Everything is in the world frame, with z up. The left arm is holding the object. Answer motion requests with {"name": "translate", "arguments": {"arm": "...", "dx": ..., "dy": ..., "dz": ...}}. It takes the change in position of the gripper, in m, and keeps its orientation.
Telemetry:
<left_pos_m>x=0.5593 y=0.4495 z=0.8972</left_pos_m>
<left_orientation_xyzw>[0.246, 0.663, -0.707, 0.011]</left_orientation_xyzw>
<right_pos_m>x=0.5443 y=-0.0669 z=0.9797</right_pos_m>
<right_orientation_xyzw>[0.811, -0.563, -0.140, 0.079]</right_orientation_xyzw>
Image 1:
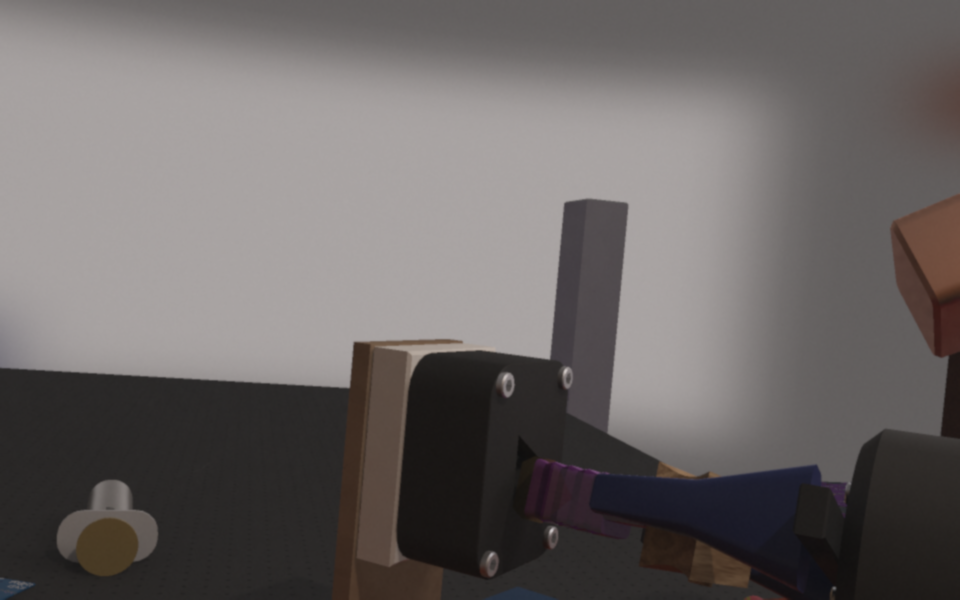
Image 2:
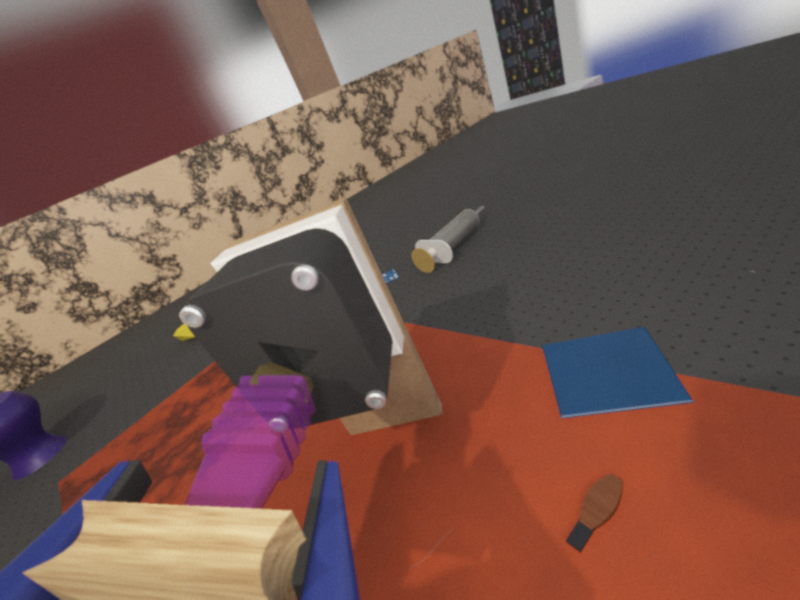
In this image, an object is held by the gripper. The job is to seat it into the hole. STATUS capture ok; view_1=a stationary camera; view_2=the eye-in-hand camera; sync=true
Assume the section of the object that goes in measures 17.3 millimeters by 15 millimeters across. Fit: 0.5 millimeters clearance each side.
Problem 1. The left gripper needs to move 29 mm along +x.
{"name": "translate", "arguments": {"arm": "left", "dx": 0.0290, "dy": 0.0000, "dz": 0.0000}}
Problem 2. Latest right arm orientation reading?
[0.811, -0.563, -0.140, 0.079]
